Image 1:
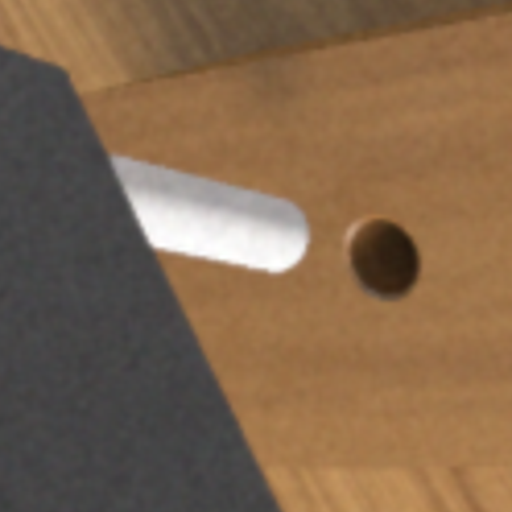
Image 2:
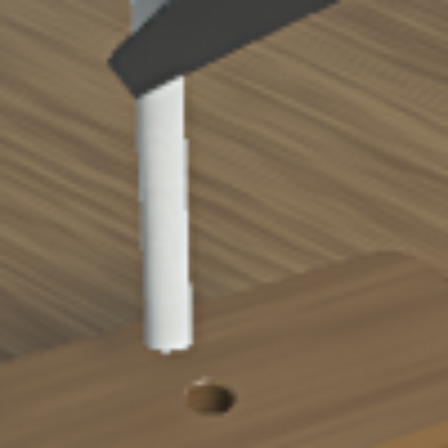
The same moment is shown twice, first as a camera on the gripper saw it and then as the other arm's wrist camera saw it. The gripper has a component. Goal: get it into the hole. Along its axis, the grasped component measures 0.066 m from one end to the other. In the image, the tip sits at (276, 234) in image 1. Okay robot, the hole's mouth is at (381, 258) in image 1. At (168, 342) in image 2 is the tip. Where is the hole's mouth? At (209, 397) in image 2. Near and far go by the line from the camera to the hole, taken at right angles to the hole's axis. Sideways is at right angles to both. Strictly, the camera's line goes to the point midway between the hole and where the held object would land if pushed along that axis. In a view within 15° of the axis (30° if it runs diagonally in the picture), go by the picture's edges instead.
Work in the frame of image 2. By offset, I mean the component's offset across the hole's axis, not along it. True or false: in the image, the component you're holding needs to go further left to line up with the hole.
False
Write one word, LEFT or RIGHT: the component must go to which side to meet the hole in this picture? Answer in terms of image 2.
RIGHT
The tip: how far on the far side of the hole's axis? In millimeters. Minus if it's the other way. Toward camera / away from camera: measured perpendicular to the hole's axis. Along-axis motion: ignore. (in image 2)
1.4
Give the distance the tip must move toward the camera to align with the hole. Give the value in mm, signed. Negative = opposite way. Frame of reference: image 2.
1.4
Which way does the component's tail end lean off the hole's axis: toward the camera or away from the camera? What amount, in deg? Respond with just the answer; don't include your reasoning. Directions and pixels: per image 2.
18° away
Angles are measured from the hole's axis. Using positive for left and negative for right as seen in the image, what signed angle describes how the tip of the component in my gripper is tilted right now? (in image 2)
-6°
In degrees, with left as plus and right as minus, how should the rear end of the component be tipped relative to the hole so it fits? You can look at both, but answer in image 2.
-6°
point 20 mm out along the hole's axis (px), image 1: (279, 304)
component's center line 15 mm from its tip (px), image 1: (195, 215)
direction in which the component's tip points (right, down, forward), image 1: [0.63, 0.23, 0.74]
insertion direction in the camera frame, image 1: [0.65, -0.10, 0.75]
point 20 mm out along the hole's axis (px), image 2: (219, 298)
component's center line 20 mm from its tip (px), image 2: (164, 219)
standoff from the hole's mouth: 9.5 mm
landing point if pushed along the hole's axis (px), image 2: (165, 388)
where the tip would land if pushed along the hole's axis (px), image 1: (324, 215)
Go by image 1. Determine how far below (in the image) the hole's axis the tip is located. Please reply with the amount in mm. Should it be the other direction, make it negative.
-6.3
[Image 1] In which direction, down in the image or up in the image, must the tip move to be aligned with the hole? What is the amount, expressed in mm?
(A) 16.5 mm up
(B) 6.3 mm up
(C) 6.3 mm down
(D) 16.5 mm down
C
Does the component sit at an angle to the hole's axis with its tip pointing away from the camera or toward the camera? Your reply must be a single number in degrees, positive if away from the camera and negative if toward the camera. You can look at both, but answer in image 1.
8
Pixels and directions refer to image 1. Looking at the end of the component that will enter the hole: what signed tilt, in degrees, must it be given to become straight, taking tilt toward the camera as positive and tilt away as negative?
8°
